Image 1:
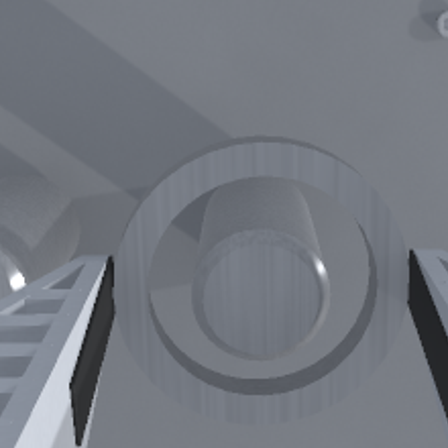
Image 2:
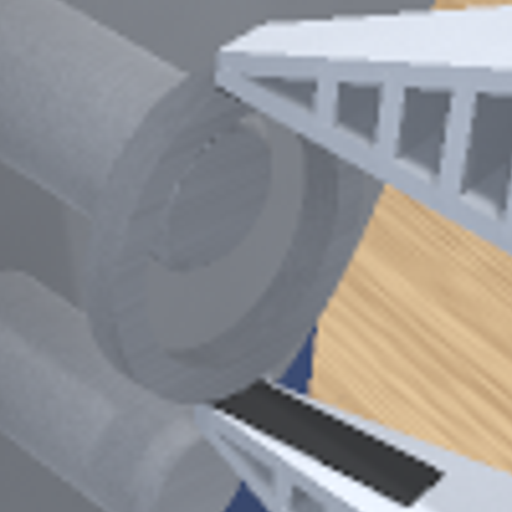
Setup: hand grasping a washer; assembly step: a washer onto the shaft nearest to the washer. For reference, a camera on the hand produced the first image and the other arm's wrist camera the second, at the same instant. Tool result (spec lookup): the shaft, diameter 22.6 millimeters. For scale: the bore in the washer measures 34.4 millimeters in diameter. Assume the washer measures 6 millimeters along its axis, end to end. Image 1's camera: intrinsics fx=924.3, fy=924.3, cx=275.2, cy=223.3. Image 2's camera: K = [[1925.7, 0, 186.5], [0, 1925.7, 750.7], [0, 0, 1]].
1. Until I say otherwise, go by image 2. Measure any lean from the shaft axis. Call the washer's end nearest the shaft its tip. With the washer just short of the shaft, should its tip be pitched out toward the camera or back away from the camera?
Out toward the camera
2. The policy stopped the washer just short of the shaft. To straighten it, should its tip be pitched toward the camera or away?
Its tip should be pitched toward the camera.
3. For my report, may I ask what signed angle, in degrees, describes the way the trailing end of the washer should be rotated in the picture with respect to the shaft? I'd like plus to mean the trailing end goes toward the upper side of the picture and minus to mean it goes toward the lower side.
-3°
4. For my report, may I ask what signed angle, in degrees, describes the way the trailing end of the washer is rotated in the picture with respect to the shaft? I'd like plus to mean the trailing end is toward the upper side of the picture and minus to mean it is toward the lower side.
+3°
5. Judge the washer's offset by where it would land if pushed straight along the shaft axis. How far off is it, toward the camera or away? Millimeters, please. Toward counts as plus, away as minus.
+3.8 mm
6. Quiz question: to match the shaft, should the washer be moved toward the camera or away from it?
Away from it
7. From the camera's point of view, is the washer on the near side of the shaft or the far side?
The near side.
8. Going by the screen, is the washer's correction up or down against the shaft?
The correction is up on the screen.
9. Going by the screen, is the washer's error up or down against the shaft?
The error is down on the screen.
